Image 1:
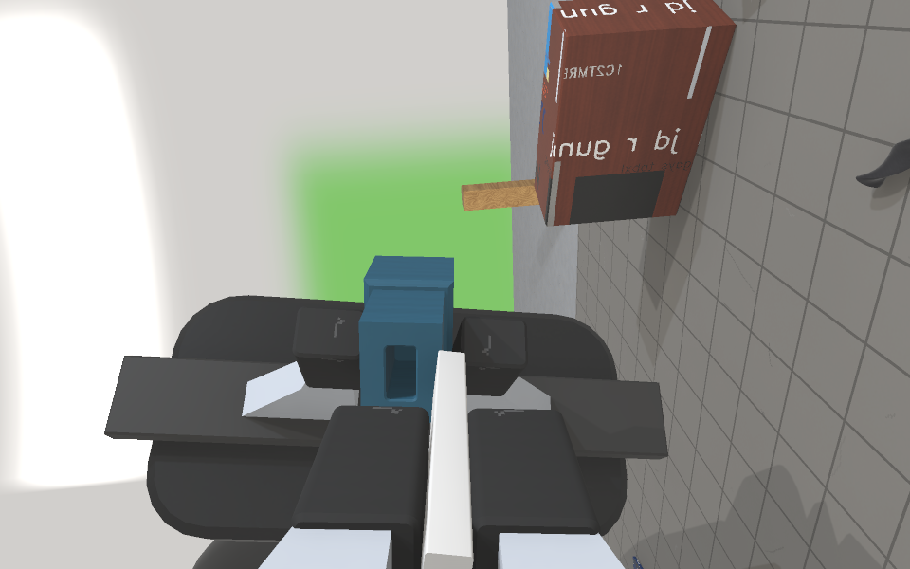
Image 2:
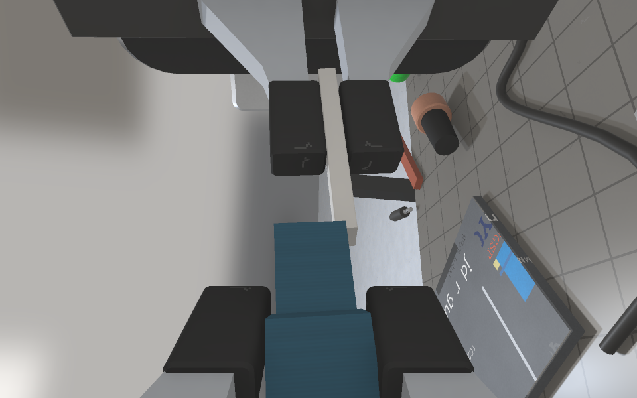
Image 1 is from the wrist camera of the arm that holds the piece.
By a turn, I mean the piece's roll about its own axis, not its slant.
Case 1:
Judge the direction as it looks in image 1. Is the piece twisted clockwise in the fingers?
yes

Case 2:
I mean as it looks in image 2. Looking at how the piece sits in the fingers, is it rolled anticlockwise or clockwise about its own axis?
anticlockwise
